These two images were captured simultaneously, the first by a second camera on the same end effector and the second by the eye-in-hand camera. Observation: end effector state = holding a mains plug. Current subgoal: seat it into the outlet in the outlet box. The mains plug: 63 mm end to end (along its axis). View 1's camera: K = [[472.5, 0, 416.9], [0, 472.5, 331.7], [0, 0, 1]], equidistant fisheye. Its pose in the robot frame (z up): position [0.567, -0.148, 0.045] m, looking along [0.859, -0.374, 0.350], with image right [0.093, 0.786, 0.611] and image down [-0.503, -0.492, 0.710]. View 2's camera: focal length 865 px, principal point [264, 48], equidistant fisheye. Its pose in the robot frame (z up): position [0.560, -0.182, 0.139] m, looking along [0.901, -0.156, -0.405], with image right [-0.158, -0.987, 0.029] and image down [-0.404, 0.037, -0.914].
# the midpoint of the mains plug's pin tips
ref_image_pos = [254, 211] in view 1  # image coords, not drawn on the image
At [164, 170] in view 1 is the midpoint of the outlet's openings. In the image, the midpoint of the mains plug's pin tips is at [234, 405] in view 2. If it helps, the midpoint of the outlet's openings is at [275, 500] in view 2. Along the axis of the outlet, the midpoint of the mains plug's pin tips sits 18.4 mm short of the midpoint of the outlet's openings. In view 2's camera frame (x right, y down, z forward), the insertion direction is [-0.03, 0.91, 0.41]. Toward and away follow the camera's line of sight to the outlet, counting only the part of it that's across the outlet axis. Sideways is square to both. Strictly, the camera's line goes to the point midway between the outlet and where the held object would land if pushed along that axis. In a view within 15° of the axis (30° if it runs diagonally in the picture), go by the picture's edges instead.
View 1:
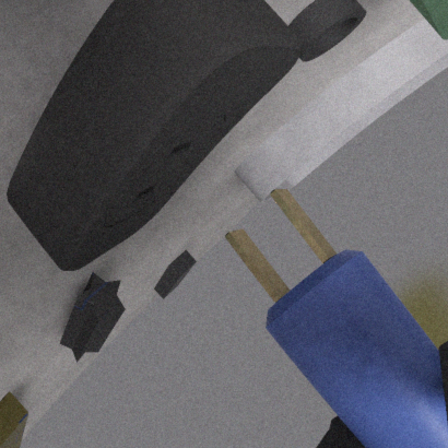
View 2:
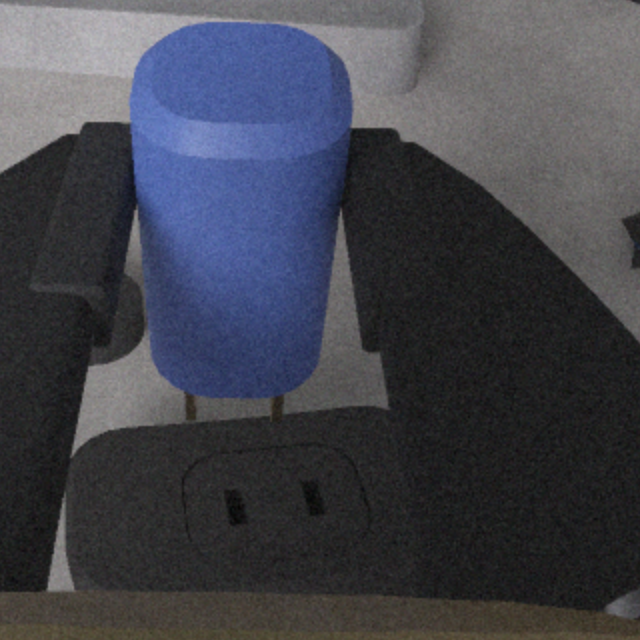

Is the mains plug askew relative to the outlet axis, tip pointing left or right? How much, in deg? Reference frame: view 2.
Left, 1°

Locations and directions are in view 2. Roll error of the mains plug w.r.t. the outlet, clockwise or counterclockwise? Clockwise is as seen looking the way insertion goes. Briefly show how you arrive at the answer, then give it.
Across its tip, its midline runs from [187, 404] to [280, 406]
Matched to the outlet, that would run from [187, 410] to [280, 400]
So it's rolled about 9° clockwise
So: Clockwise

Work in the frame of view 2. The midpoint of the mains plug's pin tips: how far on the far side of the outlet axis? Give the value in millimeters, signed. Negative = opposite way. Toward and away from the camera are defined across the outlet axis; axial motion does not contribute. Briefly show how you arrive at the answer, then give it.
View 2: tip at [234, 405], outlet at [275, 500]
View 1: tip at [254, 211], outlet at [164, 170]
Let g be the gap along the axis, d the offset away from view 2's camera, and s the offset to the right in view 2
s ≈ -7.0 mm
In view 2 it looks 14.3 mm out along the axis: 0.59 g + 0.81 d + 0.03 s = 14.3
In view 1 it looks 18.1 mm out along the axis: 0.97 g + 0.23 d + 0.1 s = 18.1
Solving: g = 18.3 mm, d = 4.6 mm
So: 4.6

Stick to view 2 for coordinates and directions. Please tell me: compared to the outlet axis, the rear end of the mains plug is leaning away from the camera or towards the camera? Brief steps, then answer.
Tip at [234, 405]
50 mm back along its center line: [239, 163]
If it were straight, that would be at [238, 118]
The difference has a component of 38.6 px towards the camera
At about 4.36 px/mm, that's 38.6 / 4.36 = 8.9 mm
Its rear end leans asin(8.9 / 50) = 10° that way, so its tip points away from the camera
So: Towards

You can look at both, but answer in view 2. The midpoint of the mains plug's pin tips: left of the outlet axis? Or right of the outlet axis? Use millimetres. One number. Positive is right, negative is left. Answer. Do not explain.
-7.0

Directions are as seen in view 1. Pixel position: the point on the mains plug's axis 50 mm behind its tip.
[408, 405]

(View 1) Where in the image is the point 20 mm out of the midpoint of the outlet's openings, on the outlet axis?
[229, 245]

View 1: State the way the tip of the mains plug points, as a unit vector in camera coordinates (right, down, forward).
[-0.60, -0.78, -0.19]

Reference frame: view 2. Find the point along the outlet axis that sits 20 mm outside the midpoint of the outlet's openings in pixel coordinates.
[280, 422]

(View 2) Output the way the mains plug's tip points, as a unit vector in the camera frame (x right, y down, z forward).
[-0.04, 0.83, 0.56]

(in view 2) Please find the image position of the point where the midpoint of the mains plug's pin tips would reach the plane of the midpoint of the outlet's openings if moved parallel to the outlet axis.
[233, 478]

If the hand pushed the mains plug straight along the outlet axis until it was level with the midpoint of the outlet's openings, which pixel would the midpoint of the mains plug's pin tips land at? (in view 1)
[196, 144]

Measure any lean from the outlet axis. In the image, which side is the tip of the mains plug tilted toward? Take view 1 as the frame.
Right

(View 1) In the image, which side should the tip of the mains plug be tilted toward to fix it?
Left
